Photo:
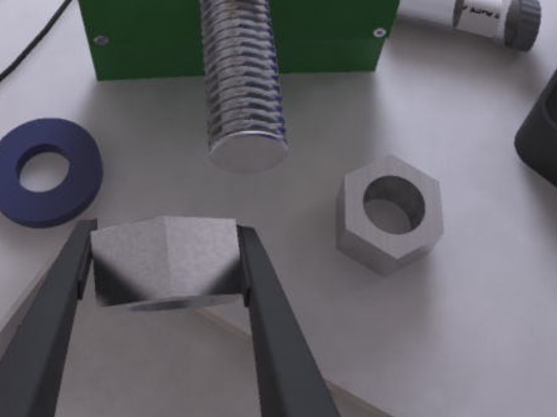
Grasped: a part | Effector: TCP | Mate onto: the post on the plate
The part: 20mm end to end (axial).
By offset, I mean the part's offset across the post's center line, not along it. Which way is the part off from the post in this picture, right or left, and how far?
Left, 26 mm
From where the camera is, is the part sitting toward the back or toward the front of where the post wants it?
back
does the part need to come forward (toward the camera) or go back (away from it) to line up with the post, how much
forward, 3 mm
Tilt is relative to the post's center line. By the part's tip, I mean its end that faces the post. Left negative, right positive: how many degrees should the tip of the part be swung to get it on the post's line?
4°
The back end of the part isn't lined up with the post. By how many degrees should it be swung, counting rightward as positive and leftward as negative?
-4°
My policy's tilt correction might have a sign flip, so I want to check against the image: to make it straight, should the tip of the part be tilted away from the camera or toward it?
The tip should be tilted away from the camera.
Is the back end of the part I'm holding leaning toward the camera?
No.
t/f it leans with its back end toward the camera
false
